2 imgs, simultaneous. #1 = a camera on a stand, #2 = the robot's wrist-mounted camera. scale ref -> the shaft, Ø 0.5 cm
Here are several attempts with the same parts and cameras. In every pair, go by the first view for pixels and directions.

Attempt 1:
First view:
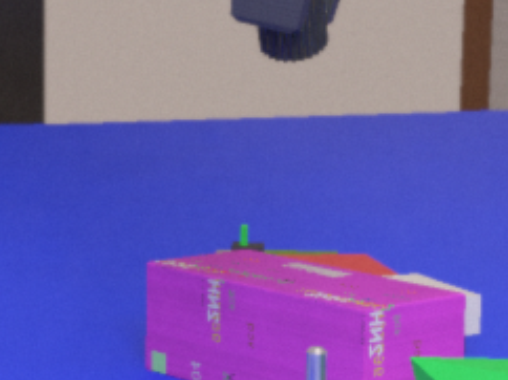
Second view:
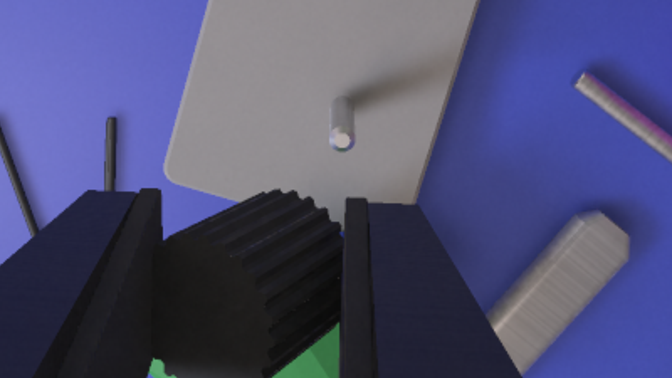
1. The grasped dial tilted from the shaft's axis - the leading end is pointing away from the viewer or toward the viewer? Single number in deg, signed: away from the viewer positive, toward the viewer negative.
28
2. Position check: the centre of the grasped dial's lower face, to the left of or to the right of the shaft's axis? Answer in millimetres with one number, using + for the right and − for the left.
-7.0

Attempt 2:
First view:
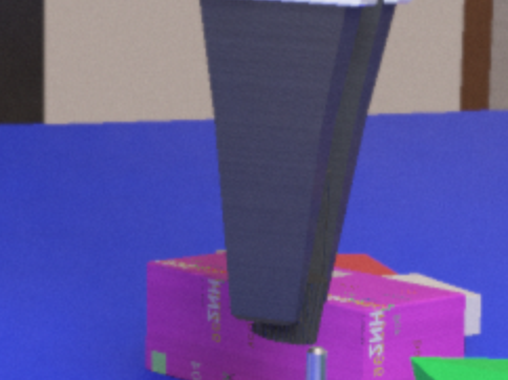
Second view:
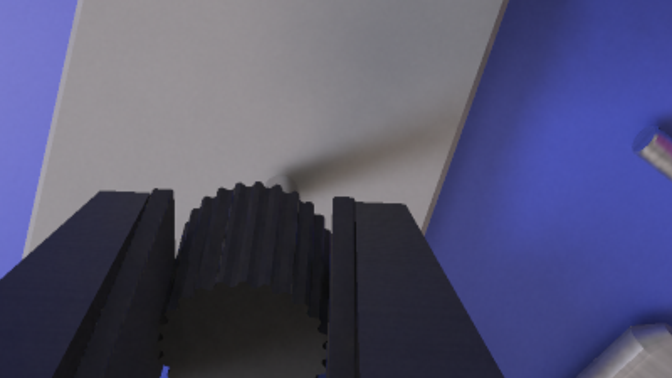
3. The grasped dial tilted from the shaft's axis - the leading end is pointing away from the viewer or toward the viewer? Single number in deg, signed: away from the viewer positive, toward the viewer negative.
1
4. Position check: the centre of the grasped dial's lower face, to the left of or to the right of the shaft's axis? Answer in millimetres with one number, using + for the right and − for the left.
-8.0

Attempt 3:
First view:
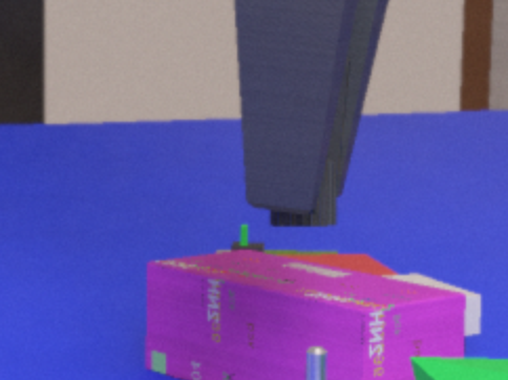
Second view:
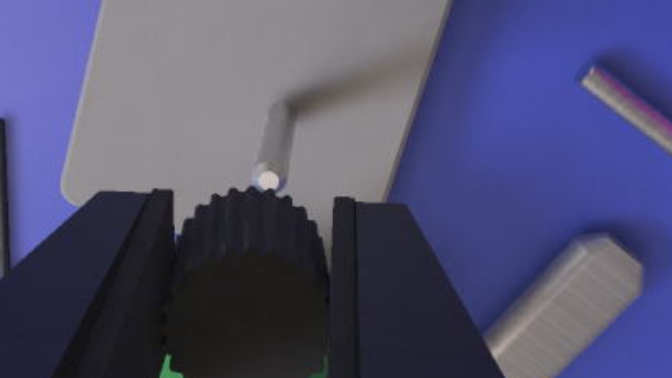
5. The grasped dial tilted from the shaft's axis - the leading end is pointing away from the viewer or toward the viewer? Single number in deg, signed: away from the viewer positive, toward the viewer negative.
-6
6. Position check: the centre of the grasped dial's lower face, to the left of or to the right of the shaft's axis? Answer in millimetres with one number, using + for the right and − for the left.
-4.0
